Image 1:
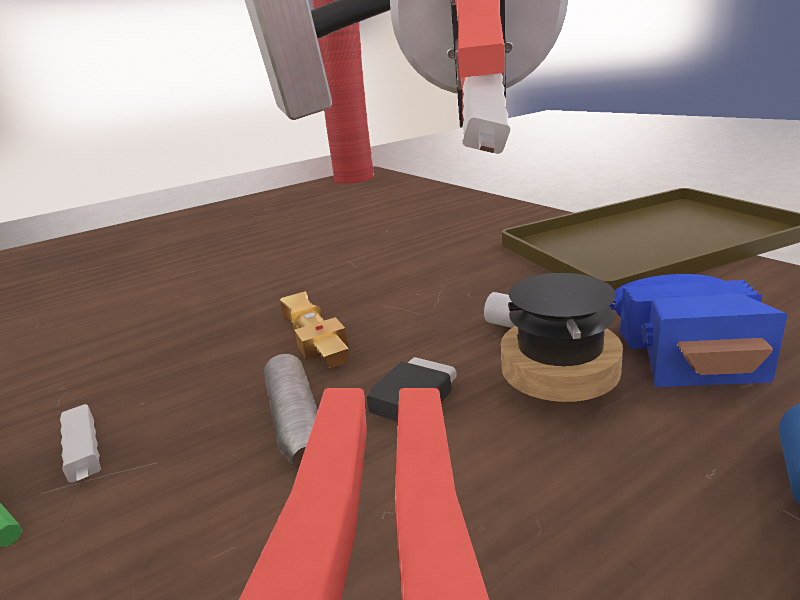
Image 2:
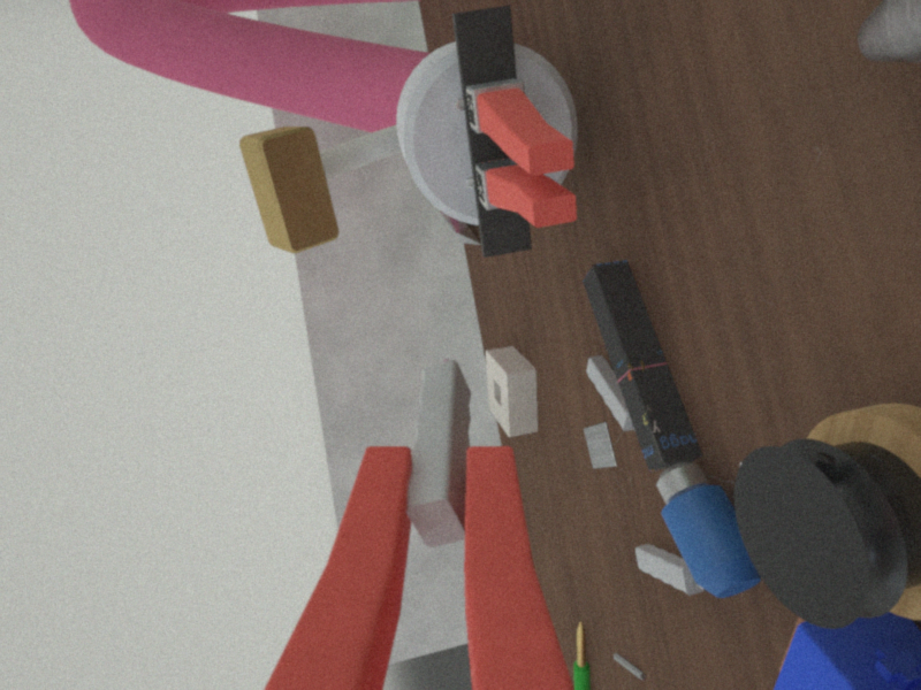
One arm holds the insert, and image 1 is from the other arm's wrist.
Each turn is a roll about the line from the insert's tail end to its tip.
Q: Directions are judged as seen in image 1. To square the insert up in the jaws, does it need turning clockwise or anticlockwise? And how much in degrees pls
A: 19 deg anticlockwise
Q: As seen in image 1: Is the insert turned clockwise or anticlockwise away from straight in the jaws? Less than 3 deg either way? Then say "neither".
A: Clockwise
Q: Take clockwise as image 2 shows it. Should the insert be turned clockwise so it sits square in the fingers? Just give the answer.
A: Yes
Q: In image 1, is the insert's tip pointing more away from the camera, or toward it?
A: Toward
